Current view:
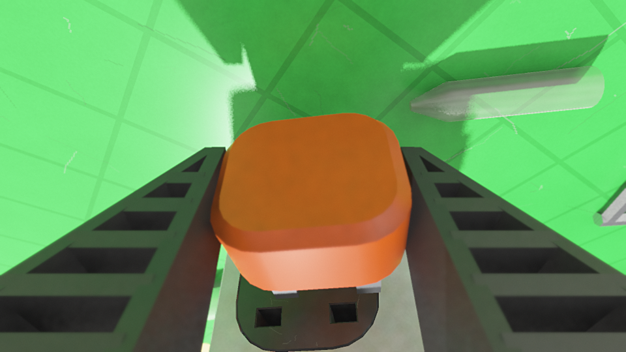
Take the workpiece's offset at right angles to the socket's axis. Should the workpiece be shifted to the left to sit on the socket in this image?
Yes
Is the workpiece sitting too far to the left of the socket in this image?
No
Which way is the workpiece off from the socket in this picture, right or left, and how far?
Right, 8 mm
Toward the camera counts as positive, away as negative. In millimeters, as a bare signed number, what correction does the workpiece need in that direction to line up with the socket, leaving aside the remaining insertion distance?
1
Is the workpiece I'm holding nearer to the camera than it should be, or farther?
It's farther than it should be.
